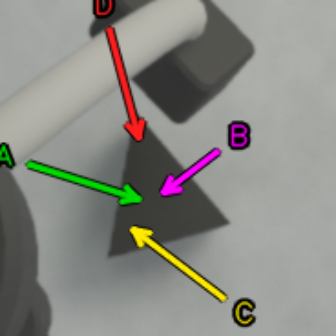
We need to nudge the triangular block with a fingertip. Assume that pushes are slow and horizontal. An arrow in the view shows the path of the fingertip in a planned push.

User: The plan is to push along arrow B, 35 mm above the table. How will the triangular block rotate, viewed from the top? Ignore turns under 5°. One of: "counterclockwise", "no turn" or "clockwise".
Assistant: no turn

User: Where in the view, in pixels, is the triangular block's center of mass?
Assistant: (154, 201)

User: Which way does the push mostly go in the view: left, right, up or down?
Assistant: left
